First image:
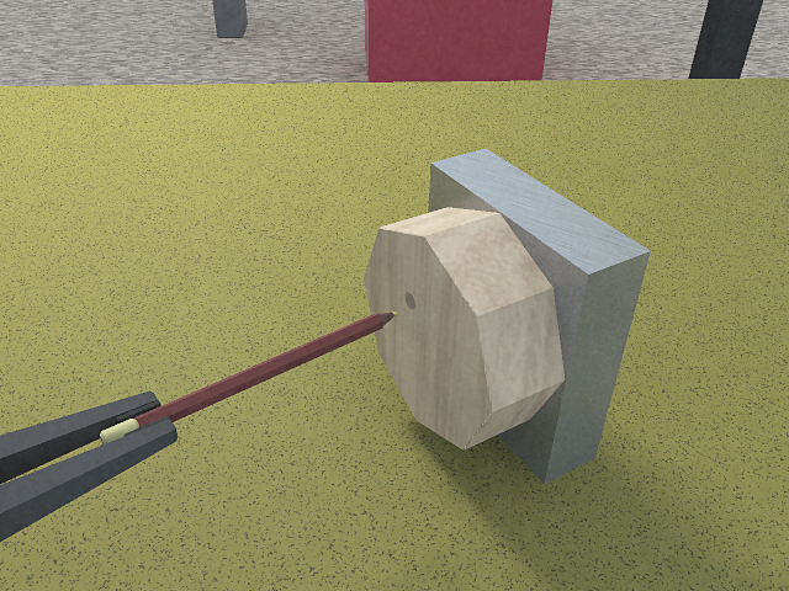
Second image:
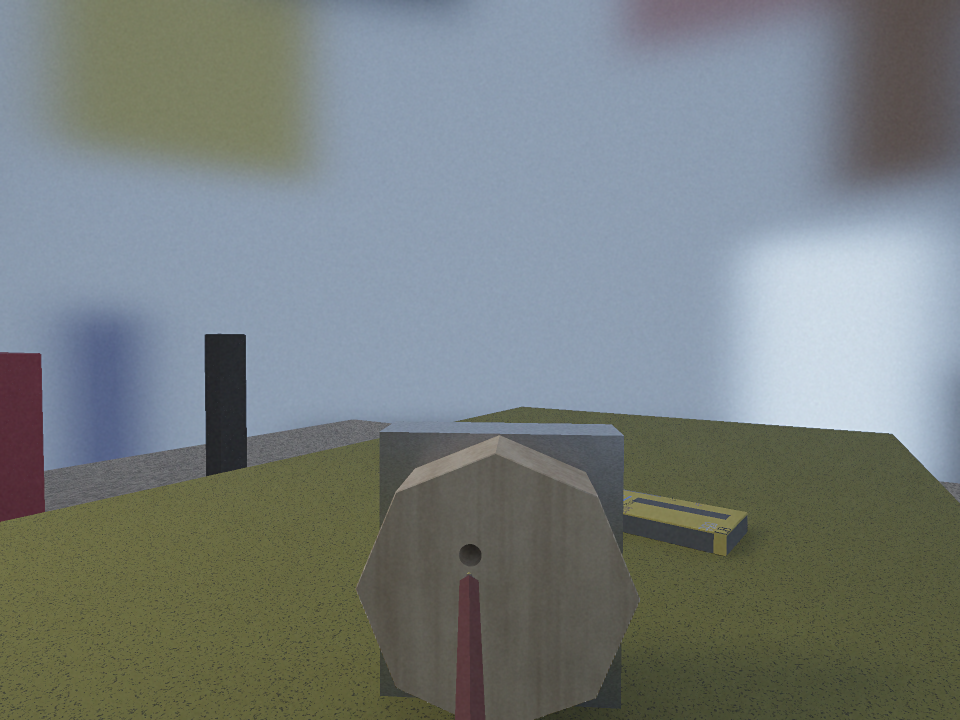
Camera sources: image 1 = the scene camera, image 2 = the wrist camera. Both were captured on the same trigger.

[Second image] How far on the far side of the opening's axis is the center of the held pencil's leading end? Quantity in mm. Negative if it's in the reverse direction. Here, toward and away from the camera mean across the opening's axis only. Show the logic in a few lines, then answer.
The second image: leading end at (468, 573), opening at (470, 555)
The first image: leading end at (397, 312), opening at (410, 301)
Let g be the gap along the axis, d the offset away from the second image's camera, and s the offset to the right in the second image
s ≈ 1.0 mm
In the second image it looks 6.1 mm out along the axis: 0.38 g + 0.92 d - 0.01 s = 6.1
In the first image it looks 7.2 mm out along the axis: 0.9 g + 0.35 d - 0.25 s = 7.2
Solving: g = 6.8 mm, d = 3.8 mm
Answer: 3.8

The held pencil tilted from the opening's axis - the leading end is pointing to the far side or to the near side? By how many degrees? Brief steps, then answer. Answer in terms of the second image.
Leading end at (468, 573)
50 mm back along its center line: (469, 652)
If it were straight, that would be at (451, 652)
The difference has a component of 4.0 px to the near side
At about 3.58 px/mm, that's 4.0 / 3.58 = 1.1 mm
Its rear end leans asin(1.1 / 50) = 1° that way, so its leading end points to the far side
Answer: 1° to the far side

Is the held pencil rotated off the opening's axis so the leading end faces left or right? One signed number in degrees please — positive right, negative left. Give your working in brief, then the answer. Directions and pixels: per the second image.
Leading end at (468, 573)
50 mm back along its center line: (469, 652)
If it were straight, that would be at (451, 652)
The difference has a component of 17.8 px right
At about 3.7 px/mm, that's 17.8 / 3.7 = 4.8 mm
Its rear end leans asin(4.8 / 50) = 6° that way, so its leading end points left
Answer: -6
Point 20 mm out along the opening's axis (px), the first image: (371, 314)
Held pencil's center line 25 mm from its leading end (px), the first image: (350, 333)
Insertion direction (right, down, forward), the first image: [0.86, -0.29, 0.42]
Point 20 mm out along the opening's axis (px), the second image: (464, 578)
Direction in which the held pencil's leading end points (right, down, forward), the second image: [-0.02, -0.03, 1.00]
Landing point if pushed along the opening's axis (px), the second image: (470, 565)
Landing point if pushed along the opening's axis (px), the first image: (410, 308)
